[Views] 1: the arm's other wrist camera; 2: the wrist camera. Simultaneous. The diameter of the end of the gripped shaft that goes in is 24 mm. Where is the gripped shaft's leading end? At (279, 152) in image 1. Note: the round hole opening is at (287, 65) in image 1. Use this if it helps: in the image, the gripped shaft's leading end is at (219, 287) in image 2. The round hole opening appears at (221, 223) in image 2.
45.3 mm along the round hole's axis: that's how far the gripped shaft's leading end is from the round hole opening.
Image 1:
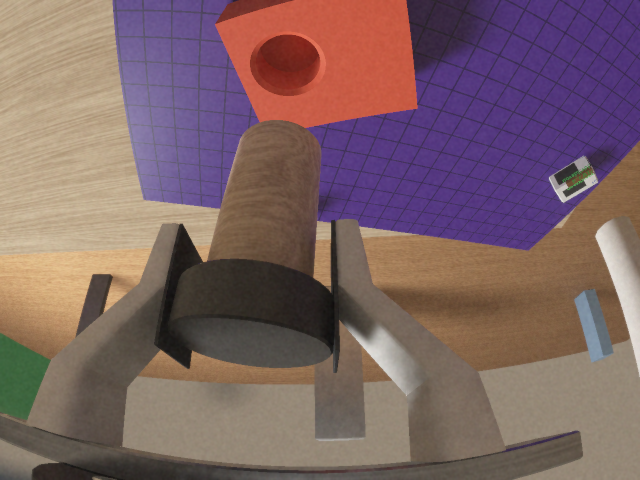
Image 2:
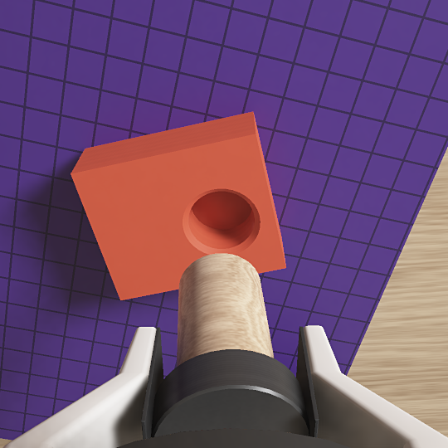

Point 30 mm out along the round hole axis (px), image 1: (282, 110)
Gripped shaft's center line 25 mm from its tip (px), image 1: (267, 222)
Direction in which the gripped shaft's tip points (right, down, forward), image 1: [0.05, -0.83, 0.56]
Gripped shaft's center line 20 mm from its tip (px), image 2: (223, 332)
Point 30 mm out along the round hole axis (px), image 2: (220, 270)
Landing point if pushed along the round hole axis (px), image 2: (221, 213)
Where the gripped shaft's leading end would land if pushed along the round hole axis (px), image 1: (288, 74)
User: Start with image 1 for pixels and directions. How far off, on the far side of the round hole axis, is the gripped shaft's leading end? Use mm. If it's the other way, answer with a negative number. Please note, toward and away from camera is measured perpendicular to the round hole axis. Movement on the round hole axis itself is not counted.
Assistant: +4
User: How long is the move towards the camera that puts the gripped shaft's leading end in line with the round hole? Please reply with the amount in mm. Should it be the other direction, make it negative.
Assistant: +4
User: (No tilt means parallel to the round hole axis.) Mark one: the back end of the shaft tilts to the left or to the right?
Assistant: left
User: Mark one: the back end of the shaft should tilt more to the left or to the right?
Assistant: right
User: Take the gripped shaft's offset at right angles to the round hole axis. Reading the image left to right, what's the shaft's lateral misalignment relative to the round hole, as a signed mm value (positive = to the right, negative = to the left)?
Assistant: +1 mm
